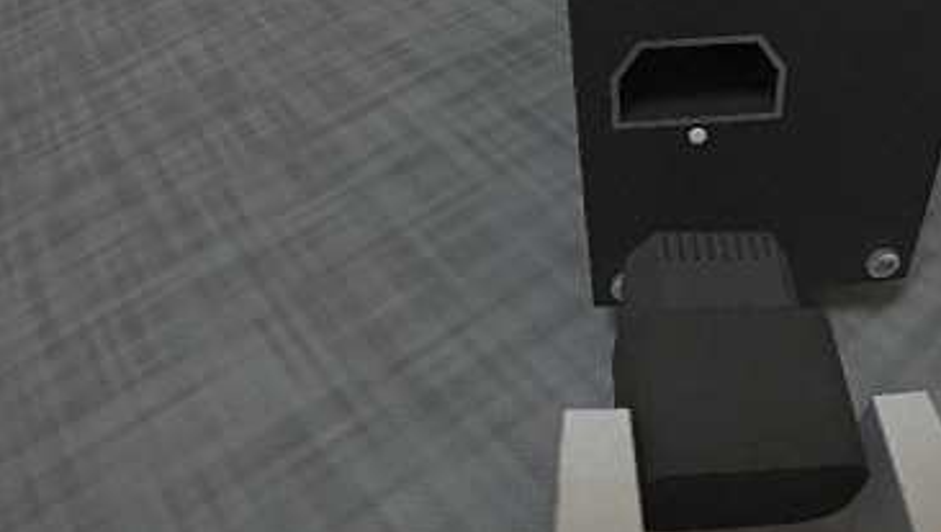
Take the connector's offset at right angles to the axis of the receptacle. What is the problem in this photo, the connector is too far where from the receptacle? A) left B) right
A
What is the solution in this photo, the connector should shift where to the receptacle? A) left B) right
B
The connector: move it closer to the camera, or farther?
Closer
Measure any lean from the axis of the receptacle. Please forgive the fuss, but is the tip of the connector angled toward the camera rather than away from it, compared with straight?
Yes
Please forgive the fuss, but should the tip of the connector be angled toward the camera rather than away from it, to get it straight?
No
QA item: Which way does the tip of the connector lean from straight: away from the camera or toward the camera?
The tip leans 2.8° toward the camera.
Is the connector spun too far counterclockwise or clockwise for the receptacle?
Clockwise
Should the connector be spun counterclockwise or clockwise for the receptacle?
Counterclockwise
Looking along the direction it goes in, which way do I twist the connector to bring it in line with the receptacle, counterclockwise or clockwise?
Twist it 7.4° counterclockwise.
